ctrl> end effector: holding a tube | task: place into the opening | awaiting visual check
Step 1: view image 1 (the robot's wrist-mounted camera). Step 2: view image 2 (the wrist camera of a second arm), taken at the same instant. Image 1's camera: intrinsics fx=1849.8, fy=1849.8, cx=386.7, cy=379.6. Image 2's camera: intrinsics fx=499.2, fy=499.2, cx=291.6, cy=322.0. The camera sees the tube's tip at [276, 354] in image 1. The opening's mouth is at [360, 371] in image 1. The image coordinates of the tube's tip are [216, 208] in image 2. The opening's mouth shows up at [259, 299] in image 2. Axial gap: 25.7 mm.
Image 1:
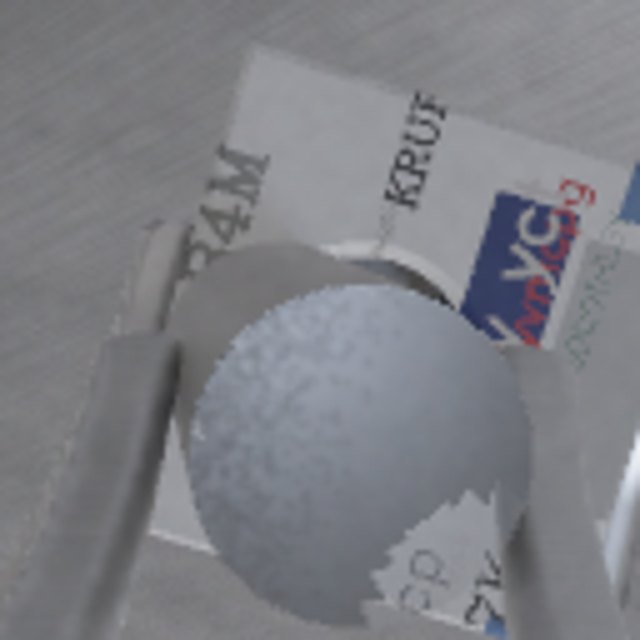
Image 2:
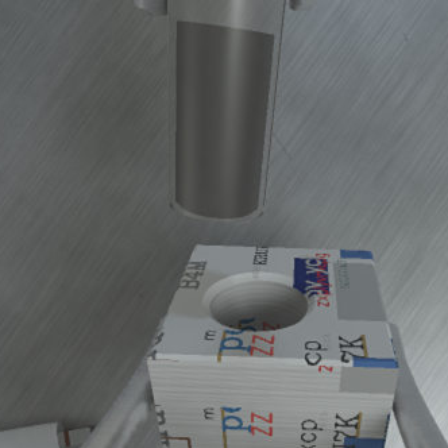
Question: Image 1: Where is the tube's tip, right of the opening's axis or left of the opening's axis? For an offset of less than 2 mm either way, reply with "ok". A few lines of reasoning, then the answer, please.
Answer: Tip at [276, 354], opening at [360, 371]
Gap along the axis ≈ 25.7 mm
Pushed straight in, it lands at [282, 328]
Its miss has a component of 77.6 px left
Scale that way ≈ 8.13 px/mm
Offset = 77.6 / 8.13 = 9.5 mm
Final answer: left

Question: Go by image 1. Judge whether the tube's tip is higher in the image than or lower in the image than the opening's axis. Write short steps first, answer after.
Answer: Tip at [276, 354], opening at [360, 371]
Gap along the axis ≈ 25.7 mm
Pushed straight in, it lands at [282, 328]
Its miss has a component of 42.9 px up in the image
Scale that way ≈ 8.07 px/mm
Offset = 42.9 / 8.07 = 5.3 mm
Final answer: higher

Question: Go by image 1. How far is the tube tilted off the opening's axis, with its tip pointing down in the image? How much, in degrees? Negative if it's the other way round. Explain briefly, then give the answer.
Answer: Tip at [276, 354]
50 mm back along its center line: [328, 416]
If it were straight, that would be at [259, 428]
The difference has a component of 10.9 px up in the image
At about 11.99 px/mm, that's 10.9 / 11.99 = 0.9 mm
Its back end leans asin(0.9 / 50) = 1° that way, so its tip points down in the image
Final answer: 1

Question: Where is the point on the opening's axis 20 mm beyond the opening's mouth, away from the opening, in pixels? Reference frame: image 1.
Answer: [363, 394]

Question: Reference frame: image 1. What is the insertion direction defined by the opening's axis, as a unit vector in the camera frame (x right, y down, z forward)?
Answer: [-0.03, -0.14, 0.99]

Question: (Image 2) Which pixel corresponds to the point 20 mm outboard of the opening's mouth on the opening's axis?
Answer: [257, 233]

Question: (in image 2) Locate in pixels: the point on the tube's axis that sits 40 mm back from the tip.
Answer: [226, 30]

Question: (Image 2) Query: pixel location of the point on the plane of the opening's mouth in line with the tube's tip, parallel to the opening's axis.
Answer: [222, 293]

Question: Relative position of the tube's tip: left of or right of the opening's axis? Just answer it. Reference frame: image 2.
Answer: left

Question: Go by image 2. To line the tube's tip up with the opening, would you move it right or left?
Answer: right

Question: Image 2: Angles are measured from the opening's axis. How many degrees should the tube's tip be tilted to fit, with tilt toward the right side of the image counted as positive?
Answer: 6°
